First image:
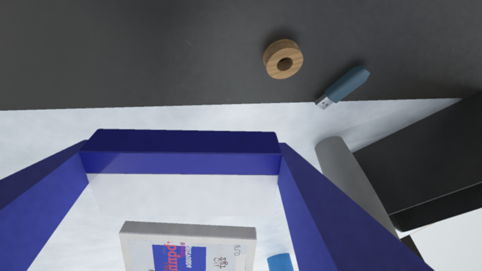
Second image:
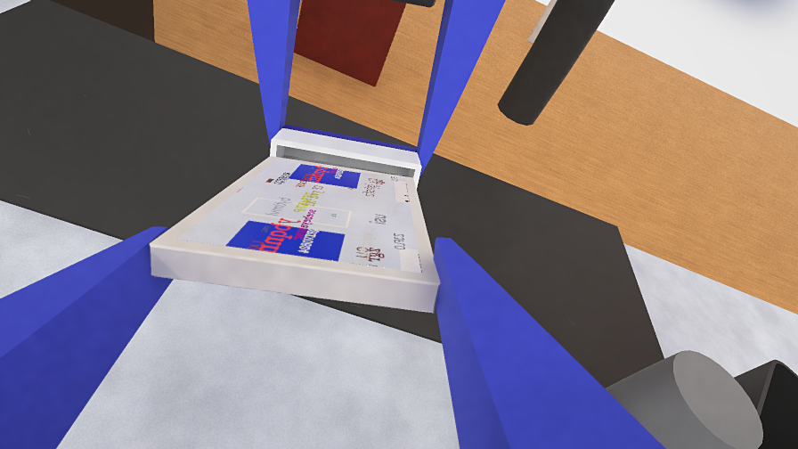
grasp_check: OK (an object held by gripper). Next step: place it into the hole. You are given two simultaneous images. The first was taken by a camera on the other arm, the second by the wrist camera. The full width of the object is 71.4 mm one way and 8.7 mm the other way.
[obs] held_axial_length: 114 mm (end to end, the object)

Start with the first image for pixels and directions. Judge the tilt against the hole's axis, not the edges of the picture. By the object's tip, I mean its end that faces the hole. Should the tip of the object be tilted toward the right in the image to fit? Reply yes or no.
no
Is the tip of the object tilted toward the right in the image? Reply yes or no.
yes
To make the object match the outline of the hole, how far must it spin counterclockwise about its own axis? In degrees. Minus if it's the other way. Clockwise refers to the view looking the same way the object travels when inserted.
-2
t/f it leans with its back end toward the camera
true
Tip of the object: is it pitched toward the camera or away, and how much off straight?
Away, 4°
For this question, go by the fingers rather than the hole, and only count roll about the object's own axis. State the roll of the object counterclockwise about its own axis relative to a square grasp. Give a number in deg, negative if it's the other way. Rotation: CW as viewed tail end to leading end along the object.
-6
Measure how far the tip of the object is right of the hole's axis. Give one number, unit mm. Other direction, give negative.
-1.3
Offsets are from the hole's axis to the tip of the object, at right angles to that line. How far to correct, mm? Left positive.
-1.3 mm
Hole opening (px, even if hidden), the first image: (189, 201)
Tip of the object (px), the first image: (189, 229)
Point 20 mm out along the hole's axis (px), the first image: (192, 228)
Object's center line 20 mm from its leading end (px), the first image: (190, 255)
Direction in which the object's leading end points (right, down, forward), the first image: [0.07, -0.89, -0.44]
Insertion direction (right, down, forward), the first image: [0.04, -0.85, -0.52]
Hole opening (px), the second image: (345, 168)
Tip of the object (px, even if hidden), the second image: (341, 175)
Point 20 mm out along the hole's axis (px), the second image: (342, 180)
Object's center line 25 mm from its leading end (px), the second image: (336, 188)
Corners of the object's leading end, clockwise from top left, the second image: (271, 157), (412, 178), (409, 192), (270, 172)
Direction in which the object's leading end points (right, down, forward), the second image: [-0.02, -0.33, 0.94]
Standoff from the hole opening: 18.6 mm
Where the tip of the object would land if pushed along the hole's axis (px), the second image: (344, 164)
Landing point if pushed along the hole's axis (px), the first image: (187, 204)
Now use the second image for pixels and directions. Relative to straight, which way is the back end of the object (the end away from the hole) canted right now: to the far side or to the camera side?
Camera side
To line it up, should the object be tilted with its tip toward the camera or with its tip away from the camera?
Tilt it 5° with its tip toward the camera.
